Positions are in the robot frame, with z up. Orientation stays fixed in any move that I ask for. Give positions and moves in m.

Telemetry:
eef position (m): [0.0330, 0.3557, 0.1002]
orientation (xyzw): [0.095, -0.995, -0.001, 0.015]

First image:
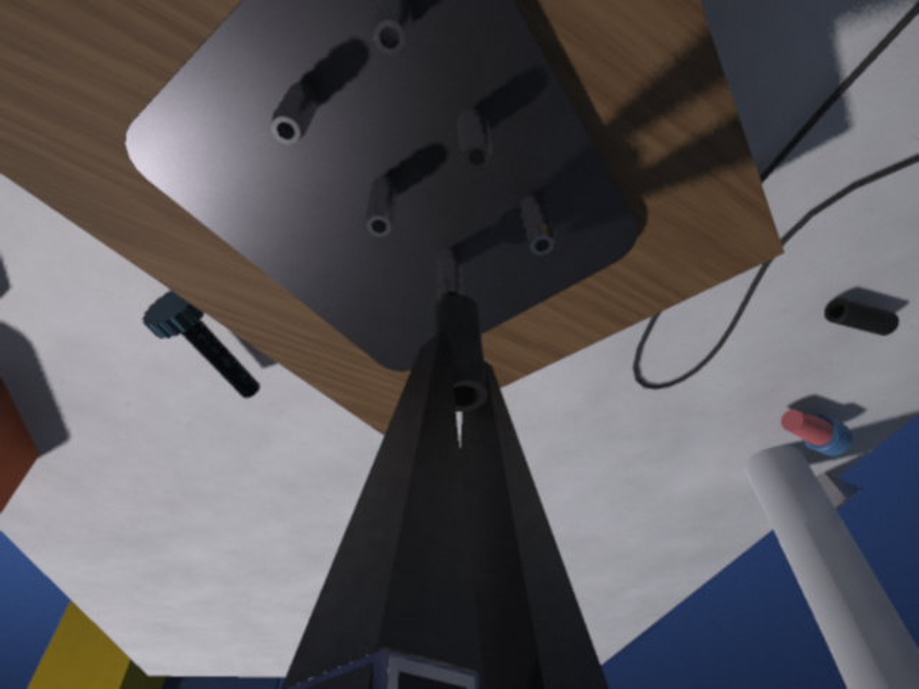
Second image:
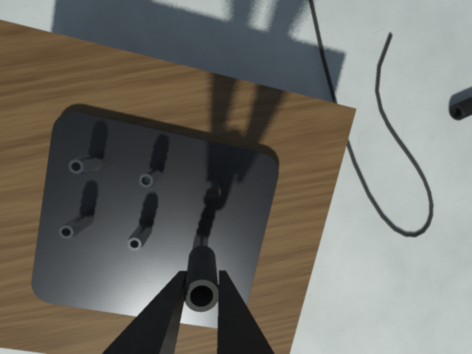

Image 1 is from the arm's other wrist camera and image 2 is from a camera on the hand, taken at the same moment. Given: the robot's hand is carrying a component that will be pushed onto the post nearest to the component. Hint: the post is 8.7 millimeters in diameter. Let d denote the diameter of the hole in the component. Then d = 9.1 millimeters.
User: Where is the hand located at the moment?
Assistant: [0.0330, 0.3557, 0.1002]
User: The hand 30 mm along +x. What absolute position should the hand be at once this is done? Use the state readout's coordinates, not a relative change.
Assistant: [0.0630, 0.3557, 0.1002]
